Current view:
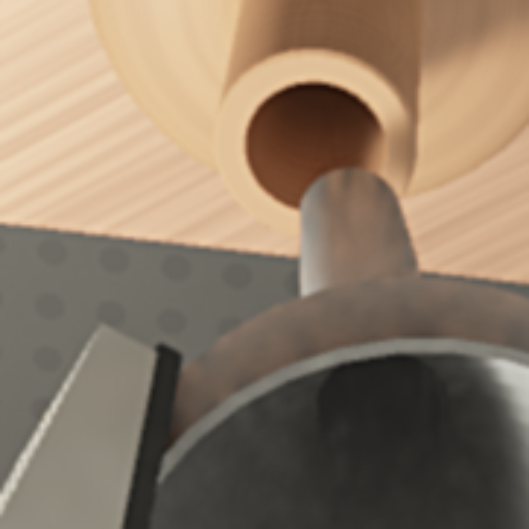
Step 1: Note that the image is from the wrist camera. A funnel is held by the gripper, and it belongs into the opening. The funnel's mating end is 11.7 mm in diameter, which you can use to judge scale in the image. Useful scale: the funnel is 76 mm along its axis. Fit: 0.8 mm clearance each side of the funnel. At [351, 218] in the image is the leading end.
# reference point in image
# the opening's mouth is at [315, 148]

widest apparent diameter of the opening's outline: 144 px
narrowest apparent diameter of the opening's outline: 132 px
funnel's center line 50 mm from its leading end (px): [388, 451]
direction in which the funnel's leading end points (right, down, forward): [-0.10, -0.48, 0.87]
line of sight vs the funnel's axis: 19.3°
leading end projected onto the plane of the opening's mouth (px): [355, 173]
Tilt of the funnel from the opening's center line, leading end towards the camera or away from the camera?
away
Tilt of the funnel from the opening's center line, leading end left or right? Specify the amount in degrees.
left, 4.5°
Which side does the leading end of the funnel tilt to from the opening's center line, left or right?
left
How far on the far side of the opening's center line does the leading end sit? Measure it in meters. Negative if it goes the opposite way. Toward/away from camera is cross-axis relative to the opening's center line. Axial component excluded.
0.0020
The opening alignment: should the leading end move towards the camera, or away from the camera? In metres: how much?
towards, 0.0020 m
